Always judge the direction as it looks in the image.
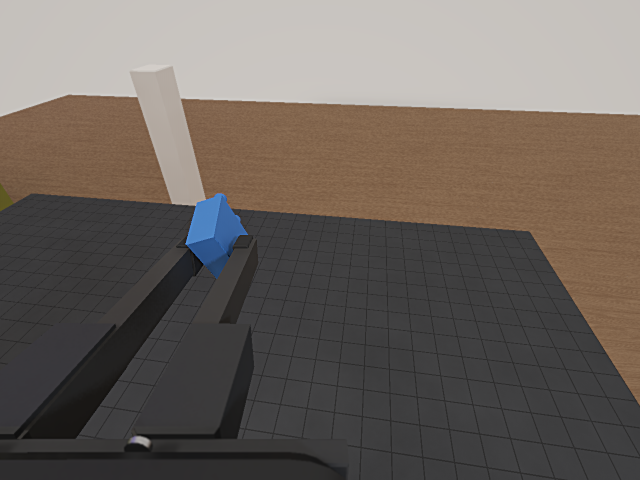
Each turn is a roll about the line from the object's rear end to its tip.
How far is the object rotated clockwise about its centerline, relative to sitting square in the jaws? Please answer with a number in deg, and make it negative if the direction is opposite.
-17.1
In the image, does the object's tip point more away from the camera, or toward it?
Away
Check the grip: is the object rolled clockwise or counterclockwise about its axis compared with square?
Counterclockwise
